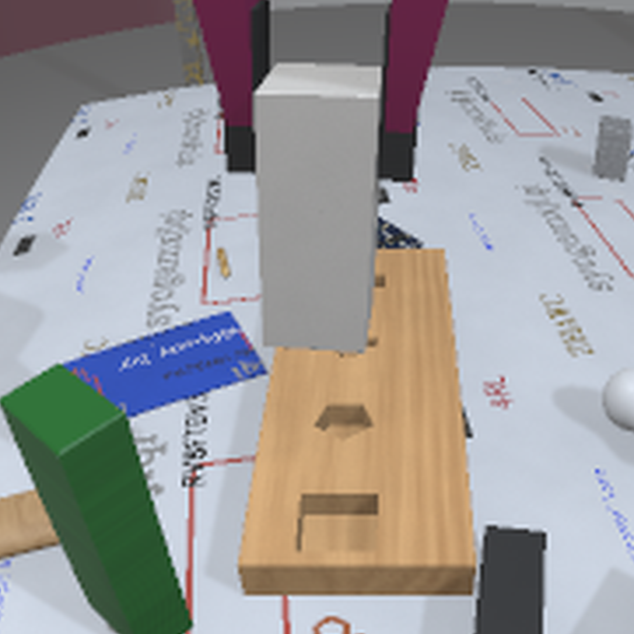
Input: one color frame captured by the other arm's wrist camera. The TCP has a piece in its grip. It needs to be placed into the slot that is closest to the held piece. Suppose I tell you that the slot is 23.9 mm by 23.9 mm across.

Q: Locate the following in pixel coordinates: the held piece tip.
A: [320, 323]
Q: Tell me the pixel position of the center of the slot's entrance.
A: [337, 521]
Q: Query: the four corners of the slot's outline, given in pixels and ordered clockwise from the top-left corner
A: [301, 493], [378, 493], [377, 551], [295, 551]
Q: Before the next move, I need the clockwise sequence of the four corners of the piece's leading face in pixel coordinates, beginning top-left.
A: [280, 295], [373, 301], [364, 354], [263, 347]
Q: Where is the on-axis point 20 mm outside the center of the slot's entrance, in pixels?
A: [333, 472]
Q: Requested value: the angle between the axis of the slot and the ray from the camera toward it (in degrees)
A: 43°
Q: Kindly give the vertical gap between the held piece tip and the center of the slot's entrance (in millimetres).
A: 73.7 mm
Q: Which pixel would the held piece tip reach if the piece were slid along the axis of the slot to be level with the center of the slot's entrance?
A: [337, 534]
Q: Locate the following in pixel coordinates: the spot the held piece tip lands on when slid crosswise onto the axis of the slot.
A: [321, 310]
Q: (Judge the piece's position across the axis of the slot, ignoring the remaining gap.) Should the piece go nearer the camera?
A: No
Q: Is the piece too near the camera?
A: Yes
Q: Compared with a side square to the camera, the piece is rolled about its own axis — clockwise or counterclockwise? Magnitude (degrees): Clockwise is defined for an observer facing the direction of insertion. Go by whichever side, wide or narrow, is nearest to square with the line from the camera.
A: Clockwise, 7°
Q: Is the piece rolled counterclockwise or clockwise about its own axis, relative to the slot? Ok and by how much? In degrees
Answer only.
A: Clockwise, 4°
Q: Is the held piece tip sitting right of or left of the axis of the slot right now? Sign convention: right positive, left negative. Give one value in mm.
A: -0.5
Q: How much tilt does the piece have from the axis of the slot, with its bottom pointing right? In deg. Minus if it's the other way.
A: -4
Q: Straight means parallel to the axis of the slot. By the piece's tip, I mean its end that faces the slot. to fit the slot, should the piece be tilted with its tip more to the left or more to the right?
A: right
